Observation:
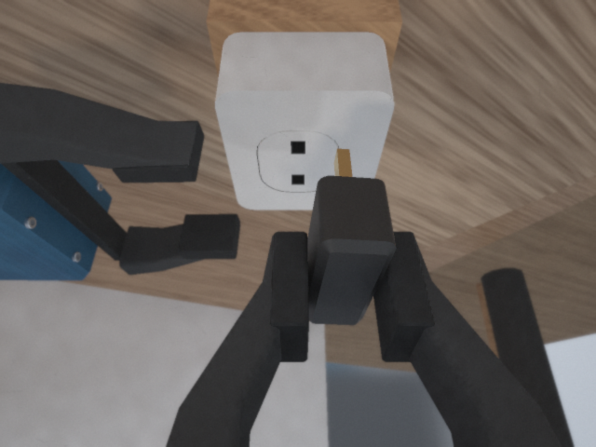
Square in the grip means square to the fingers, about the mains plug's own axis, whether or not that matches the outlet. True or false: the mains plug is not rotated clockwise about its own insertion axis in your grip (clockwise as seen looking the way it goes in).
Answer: False

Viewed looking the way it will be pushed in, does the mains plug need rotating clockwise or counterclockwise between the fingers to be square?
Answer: counterclockwise

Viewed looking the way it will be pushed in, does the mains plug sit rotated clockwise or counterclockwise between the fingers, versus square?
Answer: clockwise

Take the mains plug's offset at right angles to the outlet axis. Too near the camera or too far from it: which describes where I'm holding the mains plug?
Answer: Too near the camera.

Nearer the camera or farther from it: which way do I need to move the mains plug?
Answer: Farther from it.

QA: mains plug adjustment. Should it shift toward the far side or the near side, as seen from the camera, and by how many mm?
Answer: Far side, 23.7 mm

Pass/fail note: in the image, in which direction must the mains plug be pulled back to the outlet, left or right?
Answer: Left

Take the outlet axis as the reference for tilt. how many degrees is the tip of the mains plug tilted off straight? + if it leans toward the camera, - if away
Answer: -9°

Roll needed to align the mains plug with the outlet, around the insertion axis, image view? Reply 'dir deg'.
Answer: ccw 5

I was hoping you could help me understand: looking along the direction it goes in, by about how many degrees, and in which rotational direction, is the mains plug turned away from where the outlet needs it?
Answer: 5° clockwise

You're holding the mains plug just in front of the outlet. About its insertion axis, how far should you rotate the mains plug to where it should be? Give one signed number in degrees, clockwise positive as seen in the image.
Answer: -5°
